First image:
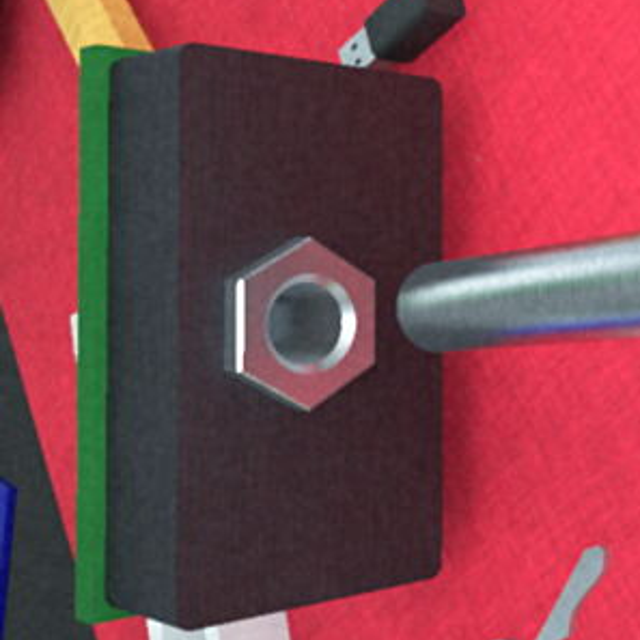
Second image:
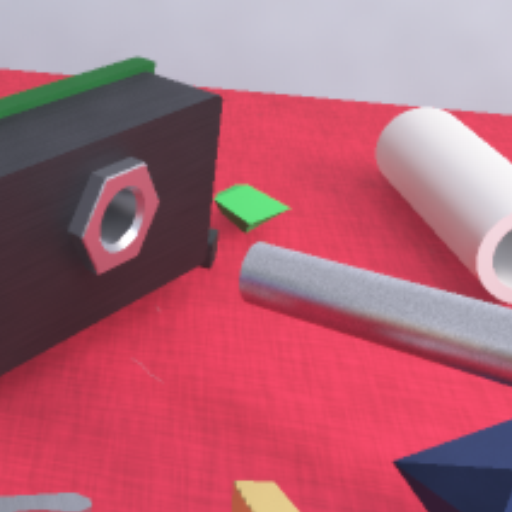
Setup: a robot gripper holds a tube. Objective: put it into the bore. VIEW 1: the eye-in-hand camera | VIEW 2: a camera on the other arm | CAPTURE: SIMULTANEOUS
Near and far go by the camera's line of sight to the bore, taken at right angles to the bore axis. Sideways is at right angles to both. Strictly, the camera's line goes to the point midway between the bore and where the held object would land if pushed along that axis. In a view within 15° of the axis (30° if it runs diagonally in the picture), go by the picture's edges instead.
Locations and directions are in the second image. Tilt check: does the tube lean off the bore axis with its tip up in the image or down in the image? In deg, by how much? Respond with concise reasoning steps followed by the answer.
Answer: Tip at (254, 272)
50 mm back along its center line: (502, 345)
If it were straight, that would be at (491, 381)
The difference has a component of 38.0 px up in the image
At about 5.39 px/mm, that's 38.0 / 5.39 = 7.1 mm
Its tail end leans asin(7.1 / 50) = 8° that way, so its tip points down in the image
So: Down, 8 degrees
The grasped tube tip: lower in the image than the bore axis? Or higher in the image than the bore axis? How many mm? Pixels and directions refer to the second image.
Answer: Higher, 1.6 mm
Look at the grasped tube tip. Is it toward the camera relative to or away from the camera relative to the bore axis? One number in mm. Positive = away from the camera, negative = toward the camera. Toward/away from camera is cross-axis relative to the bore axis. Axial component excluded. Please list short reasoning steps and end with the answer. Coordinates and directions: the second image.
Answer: The second image: tip at (254, 272), bore at (122, 219)
The first image: tip at (438, 307), bore at (311, 323)
Let g be the gap along the axis, d the offset away from the second image's camera, and s the offset downward in the second image
s ≈ -1.6 mm
In the second image it looks 30.8 mm out along the axis: 0.84 g + 0.54 d = 30.8
In the first image it looks -3.1 mm across the axis (down is positive): -0.87 d + 0.49 s = -3.1
Solving: g = 35.0 mm, d = 2.7 mm
So: 2.7
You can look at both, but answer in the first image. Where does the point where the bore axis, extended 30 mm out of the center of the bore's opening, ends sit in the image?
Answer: (418, 327)
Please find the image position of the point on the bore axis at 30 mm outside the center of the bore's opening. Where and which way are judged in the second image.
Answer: (228, 268)
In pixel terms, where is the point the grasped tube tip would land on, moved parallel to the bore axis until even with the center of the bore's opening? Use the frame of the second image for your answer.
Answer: (130, 215)
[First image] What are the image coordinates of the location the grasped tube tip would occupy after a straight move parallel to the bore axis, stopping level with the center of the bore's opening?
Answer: (311, 305)
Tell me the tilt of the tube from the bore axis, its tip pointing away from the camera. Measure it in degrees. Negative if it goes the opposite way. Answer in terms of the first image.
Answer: 7
